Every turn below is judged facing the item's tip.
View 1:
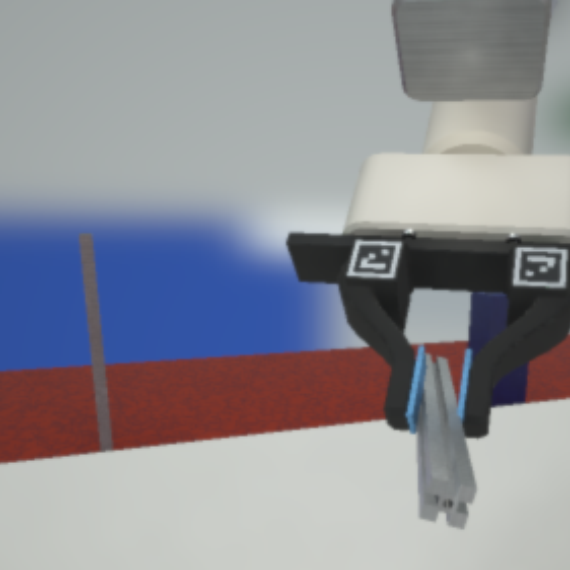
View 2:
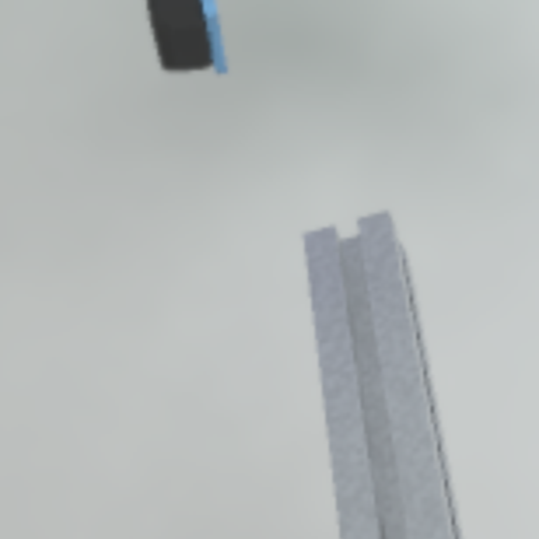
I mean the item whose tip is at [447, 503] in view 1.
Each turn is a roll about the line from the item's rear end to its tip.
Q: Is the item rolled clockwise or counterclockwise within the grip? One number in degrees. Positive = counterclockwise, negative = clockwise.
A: -12.4
